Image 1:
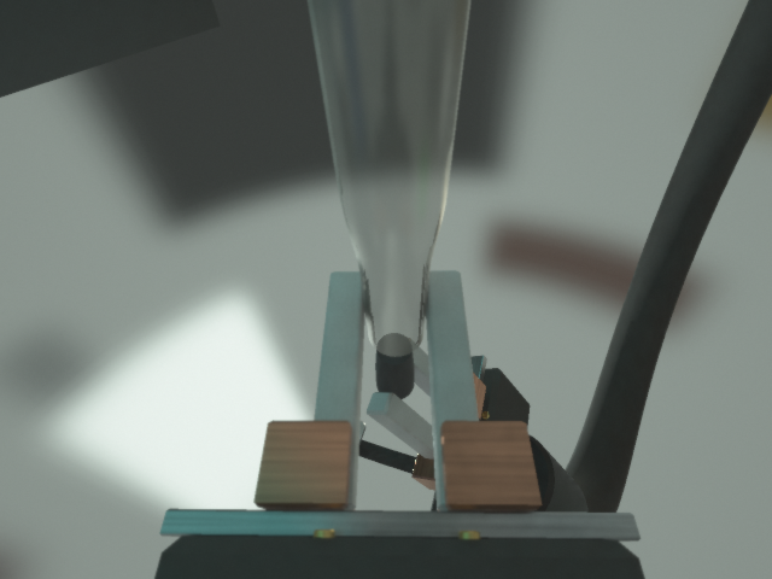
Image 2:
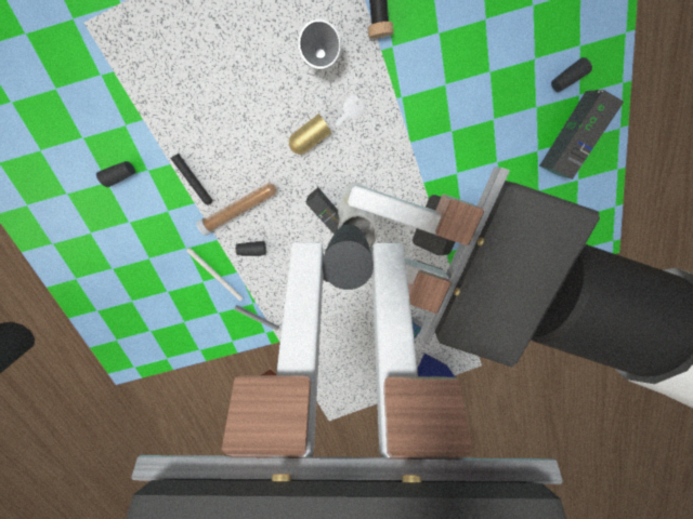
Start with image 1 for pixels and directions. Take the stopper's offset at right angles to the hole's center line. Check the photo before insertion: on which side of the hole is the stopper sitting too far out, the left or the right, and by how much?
The left, 0.9 mm
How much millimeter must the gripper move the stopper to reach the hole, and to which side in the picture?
0.9 mm to the right
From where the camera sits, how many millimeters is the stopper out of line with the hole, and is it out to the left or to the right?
0.9 mm, to the left
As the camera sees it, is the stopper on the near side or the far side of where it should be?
the far side
